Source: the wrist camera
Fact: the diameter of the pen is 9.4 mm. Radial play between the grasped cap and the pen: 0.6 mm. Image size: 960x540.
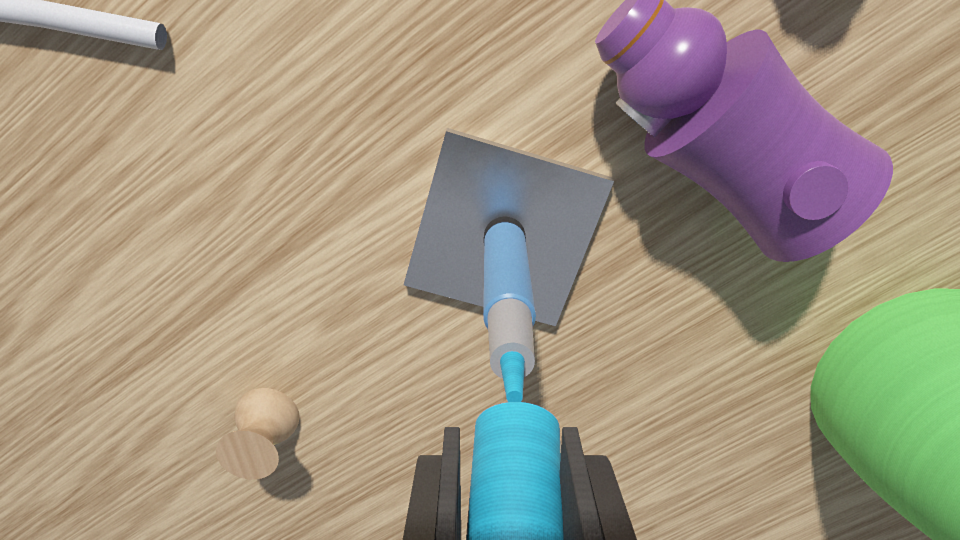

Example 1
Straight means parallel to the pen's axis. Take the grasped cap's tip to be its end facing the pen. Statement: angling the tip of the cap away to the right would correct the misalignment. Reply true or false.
false
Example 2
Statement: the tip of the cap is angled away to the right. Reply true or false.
true
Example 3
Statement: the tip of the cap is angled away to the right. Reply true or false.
true
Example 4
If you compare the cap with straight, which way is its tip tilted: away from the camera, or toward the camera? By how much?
Toward the camera, 16 degrees
